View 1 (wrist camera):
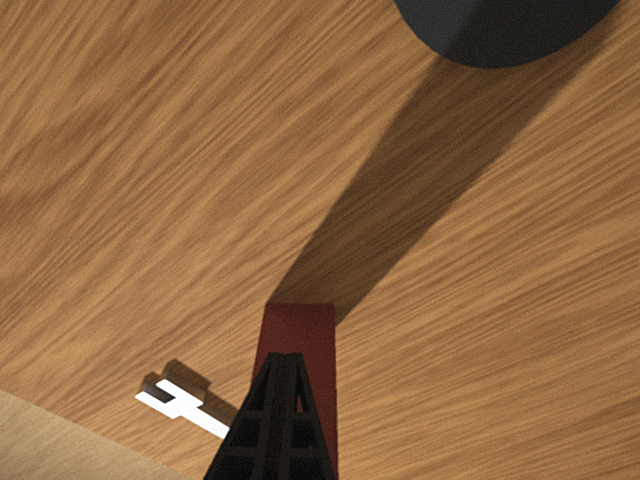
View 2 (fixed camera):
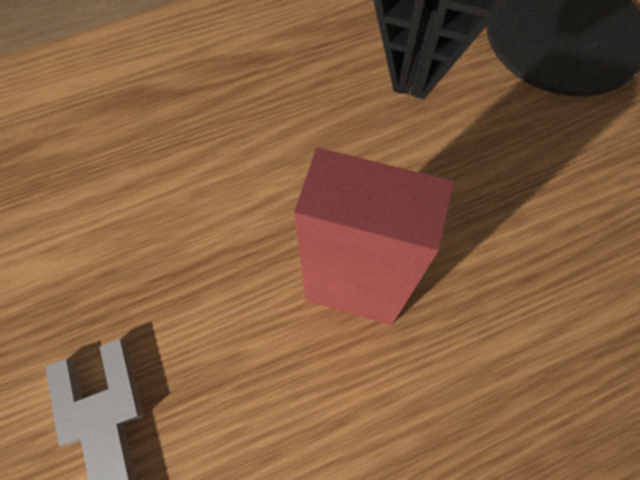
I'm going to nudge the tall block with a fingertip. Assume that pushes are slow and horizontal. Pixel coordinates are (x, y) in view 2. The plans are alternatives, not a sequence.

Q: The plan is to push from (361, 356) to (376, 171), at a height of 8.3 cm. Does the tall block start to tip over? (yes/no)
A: yes

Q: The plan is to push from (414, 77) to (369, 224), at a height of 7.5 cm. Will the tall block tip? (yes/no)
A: yes
